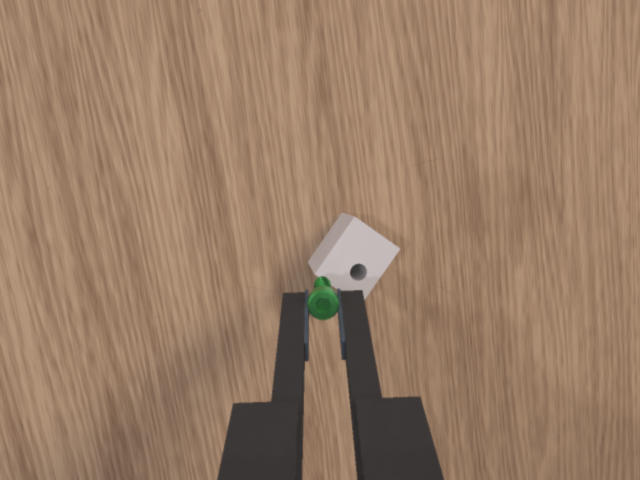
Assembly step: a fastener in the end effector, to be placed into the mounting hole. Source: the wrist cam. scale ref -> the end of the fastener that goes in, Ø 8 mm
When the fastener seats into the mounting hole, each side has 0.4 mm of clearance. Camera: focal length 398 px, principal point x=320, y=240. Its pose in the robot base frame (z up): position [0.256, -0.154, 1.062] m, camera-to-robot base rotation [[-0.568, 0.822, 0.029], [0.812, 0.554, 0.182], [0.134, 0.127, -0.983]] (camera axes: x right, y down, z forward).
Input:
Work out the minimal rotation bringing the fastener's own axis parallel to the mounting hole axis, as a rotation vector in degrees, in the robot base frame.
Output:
[-6, -5, 0]

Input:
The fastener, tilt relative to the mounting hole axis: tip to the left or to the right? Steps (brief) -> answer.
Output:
Tip at x=322, y=283
30 mm back along its center line: x=323, y=302
If it were straight, that would be at x=332, y=301
The difference has a component of 9.6 px to the left
At about 2.44 px/mm, that's 9.6 / 2.44 = 3.9 mm
Its rear end leans asin(3.9 / 30) = 7° that way, so its tip points to the right
Final answer: right

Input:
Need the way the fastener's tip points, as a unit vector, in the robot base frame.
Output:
[-0.08, 0.10, -0.99]

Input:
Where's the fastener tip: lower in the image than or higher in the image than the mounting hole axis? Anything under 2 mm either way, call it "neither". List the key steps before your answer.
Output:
Tip at x=322, y=283, mounting hole at x=358, y=272
Gap along the axis ≈ 8.6 mm
Pushed straight in, it lands at x=320, y=279
Its miss has a component of 6.5 px toward the bottom of the picture
Scale that way ≈ 1.95 px/mm
Offset = 6.5 / 1.95 = 3.3 mm
Final answer: lower

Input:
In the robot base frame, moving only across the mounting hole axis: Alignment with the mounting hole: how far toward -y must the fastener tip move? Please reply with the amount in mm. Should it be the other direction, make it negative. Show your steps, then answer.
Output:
Move to the right ≈ 19.7 mm, along [-0.57, 0.82, 0.00]
Move toward the bottom of the picture ≈ -3.3 mm, along [0.82, 0.57, 0.00]
y: 19.7 × 0.82 + -3.3 × 0.57 = 14.3 mm
Final answer: -14.3
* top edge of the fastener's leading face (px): x=322, y=276
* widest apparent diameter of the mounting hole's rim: 17 px
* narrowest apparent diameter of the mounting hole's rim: 17 px
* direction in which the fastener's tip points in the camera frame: [0.00, -0.14, 0.99]
